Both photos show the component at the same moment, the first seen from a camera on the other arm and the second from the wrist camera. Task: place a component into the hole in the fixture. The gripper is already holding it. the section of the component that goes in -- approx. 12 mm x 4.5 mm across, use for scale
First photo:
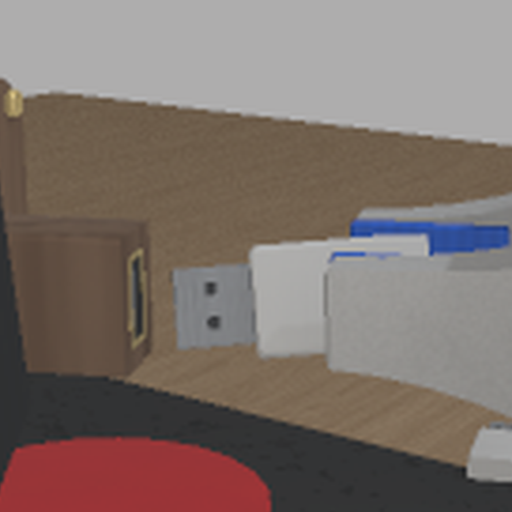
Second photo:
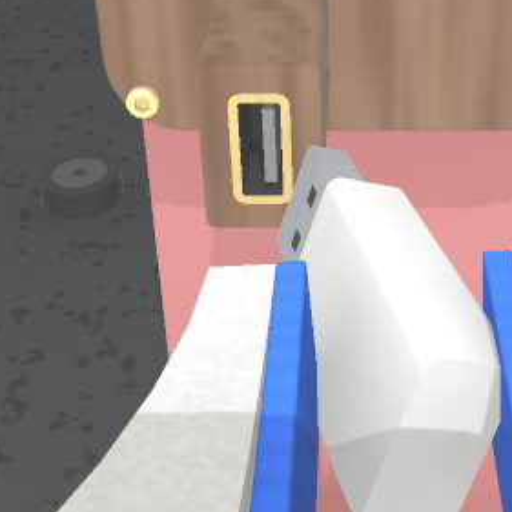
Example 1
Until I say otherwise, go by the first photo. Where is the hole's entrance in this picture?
[137, 298]

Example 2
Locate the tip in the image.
[174, 310]

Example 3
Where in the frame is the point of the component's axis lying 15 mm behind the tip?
[273, 301]

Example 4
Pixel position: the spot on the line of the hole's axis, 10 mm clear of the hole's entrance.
[202, 301]

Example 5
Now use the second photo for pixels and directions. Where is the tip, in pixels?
[310, 195]

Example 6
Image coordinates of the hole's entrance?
[260, 150]

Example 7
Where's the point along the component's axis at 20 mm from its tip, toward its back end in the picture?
[363, 302]

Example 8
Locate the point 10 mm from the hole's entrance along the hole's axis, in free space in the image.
[253, 201]

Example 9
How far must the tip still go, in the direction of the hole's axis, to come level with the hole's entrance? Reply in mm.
4.0 mm

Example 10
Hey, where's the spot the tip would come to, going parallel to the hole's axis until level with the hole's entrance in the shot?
[311, 175]

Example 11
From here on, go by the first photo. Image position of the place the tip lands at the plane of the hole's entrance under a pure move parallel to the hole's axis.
[149, 308]

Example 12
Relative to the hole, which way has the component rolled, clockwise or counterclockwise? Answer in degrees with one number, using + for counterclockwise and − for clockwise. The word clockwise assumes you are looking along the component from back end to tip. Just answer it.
-21

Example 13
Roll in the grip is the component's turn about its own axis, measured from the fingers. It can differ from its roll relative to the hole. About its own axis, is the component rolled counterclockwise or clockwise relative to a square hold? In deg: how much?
24 degrees clockwise

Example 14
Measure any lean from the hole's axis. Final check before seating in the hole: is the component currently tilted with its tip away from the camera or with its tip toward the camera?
It is tilted with its tip 15° toward the camera.

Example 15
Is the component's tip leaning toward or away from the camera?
It's leaning toward the camera.

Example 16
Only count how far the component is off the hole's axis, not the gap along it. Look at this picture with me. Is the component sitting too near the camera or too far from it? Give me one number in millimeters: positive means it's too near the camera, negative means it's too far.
-6.3 mm

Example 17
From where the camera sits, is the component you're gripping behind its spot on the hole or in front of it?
Behind

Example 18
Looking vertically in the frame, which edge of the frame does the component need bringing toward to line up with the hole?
The top edge

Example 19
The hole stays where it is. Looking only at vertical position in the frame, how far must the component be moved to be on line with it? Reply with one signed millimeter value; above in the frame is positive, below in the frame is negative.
+1.5 mm

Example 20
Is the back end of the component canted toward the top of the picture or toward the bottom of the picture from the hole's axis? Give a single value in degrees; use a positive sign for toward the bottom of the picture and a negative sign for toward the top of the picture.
-8

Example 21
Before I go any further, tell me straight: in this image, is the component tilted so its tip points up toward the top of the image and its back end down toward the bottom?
No

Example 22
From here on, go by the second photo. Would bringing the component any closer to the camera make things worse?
No

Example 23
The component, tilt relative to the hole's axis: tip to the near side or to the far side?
far side

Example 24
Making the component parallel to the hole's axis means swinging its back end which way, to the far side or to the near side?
far side
